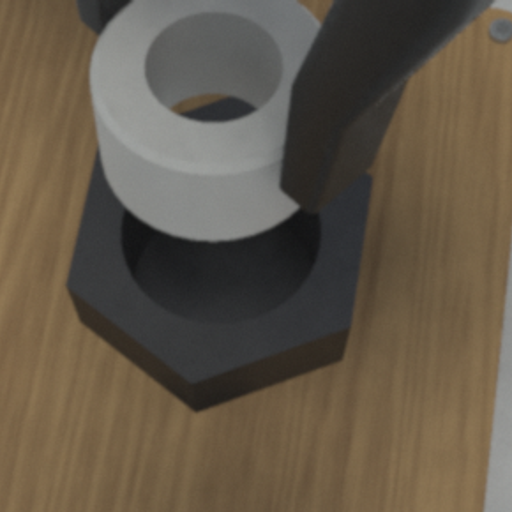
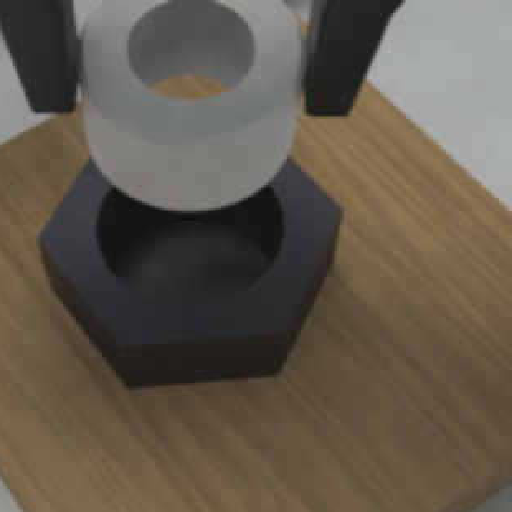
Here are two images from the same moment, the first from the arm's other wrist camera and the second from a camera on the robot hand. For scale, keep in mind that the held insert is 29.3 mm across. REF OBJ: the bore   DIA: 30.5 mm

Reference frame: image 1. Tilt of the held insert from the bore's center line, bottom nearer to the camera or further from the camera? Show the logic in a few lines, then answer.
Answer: Bottom at (212, 144)
10 mm back along its center line: (213, 92)
If it were straight, that would be at (210, 98)
The difference has a component of 6.2 px further from the camera
At about 7.15 px/mm, that's 6.2 / 7.15 = 0.9 mm
Its rear end leans asin(0.9 / 10) = 5° that way, so its bottom points nearer to the camera
So: Nearer
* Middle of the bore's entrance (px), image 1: (220, 230)
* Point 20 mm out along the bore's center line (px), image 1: (216, 159)
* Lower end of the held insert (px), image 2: (189, 121)
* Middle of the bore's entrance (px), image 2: (189, 224)
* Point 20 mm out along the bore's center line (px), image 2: (186, 138)
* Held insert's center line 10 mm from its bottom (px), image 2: (190, 72)
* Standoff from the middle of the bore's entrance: 23.3 mm
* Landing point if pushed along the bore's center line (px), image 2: (193, 224)
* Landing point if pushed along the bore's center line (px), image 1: (217, 228)
